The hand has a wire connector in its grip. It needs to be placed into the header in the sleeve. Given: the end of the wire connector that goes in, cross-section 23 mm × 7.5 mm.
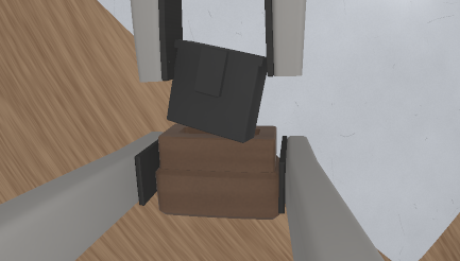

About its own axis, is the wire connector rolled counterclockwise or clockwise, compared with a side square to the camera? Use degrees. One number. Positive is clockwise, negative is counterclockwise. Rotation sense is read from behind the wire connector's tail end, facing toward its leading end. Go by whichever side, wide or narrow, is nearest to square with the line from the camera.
25

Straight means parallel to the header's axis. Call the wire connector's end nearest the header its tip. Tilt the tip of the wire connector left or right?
Right

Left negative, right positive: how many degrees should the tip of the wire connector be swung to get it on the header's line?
10°

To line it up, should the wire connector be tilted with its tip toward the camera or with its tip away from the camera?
Tilt it 2° with its tip toward the camera.

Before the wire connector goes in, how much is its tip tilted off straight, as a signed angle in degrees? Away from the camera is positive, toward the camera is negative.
+2°

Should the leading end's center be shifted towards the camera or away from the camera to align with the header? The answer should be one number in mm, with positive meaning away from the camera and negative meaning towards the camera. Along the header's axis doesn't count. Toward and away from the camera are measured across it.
13.1

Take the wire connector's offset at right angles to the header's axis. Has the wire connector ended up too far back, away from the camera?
No

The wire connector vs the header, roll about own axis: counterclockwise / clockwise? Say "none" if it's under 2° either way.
Clockwise

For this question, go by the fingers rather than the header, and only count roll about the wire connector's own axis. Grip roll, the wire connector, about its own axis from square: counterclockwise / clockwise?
Clockwise
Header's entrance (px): (219, 130)
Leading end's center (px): (209, 129)
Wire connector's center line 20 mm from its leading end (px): (222, 53)
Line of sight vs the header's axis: 77°
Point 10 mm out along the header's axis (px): (219, 97)
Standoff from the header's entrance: 3.6 mm
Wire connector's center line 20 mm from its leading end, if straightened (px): (208, 51)
